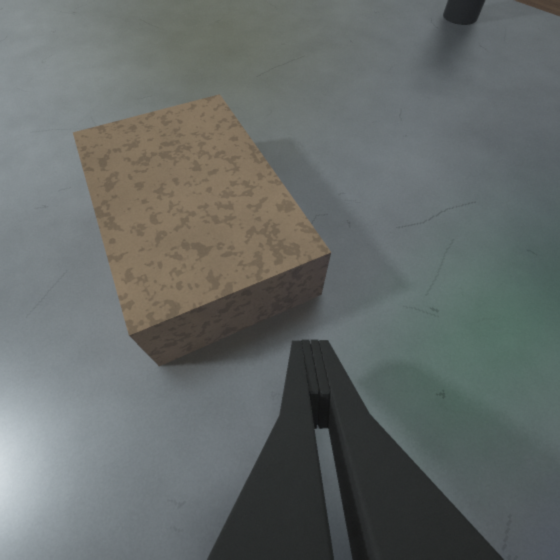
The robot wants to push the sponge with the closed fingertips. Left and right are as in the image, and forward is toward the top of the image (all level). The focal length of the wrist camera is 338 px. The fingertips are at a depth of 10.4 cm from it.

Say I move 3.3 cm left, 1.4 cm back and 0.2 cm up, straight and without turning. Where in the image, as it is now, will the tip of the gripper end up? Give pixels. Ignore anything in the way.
[195, 402]

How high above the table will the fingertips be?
2.5 cm

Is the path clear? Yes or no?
Yes

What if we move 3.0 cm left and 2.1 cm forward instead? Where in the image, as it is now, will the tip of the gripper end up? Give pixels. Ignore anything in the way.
[217, 293]

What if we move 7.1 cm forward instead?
[301, 189]

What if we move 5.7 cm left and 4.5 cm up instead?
[31, 275]
